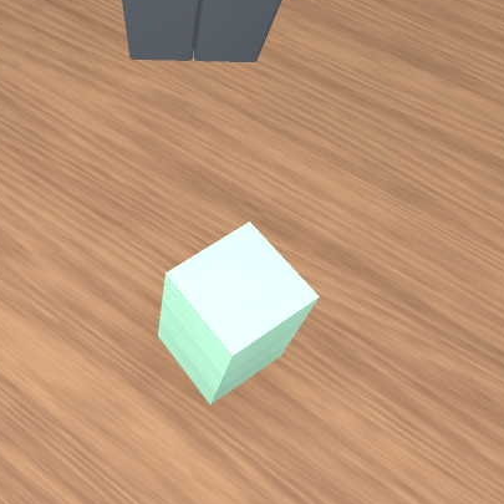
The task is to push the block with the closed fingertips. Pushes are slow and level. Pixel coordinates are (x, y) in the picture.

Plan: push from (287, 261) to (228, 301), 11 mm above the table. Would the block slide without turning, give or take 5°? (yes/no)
no
